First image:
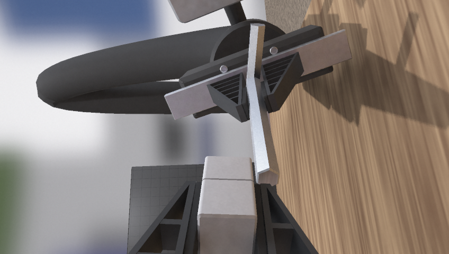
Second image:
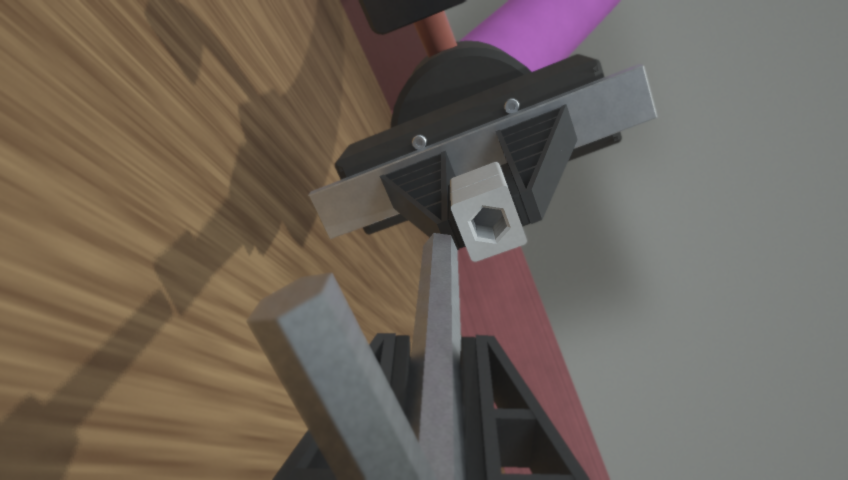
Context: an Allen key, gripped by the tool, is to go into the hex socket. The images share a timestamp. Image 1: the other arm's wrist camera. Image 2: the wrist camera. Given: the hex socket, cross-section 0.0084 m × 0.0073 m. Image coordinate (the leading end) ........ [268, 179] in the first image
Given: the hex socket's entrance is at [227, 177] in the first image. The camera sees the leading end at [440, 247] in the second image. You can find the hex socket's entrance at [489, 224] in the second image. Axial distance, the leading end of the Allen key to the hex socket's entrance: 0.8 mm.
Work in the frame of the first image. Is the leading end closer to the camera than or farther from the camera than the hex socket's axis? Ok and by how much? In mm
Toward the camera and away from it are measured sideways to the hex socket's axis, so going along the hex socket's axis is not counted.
2.2 mm farther

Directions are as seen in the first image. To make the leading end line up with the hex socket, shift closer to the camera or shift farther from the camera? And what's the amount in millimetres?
2.2 mm closer

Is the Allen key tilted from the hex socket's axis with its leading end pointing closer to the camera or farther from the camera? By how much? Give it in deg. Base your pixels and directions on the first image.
1° farther

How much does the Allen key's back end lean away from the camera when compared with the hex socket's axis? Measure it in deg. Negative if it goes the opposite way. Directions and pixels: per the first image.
-1

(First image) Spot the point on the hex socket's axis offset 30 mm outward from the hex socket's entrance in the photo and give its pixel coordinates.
[228, 129]

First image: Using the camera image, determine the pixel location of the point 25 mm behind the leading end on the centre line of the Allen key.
[261, 137]

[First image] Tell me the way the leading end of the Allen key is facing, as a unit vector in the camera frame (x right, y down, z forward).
[-0.02, 0.48, -0.88]

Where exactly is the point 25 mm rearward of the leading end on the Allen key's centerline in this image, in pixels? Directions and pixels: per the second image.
[438, 293]

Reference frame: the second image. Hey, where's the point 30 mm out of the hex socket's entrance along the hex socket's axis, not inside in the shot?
[501, 279]

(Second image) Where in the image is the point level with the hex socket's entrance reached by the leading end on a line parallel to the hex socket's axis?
[440, 246]

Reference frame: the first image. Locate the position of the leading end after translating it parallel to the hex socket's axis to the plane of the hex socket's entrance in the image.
[268, 180]

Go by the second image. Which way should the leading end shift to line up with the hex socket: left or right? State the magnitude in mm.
11.6 mm right

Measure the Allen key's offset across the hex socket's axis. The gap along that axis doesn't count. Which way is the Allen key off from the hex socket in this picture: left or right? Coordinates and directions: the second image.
left
